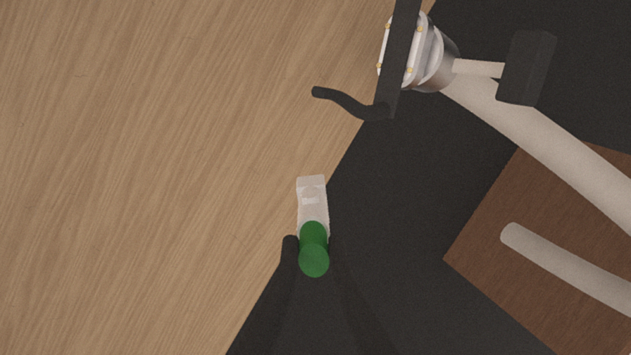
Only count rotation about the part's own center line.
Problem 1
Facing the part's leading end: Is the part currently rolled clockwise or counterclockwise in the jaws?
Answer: clockwise

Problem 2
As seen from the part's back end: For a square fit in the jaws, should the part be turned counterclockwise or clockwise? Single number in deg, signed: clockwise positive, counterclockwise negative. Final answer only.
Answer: +6
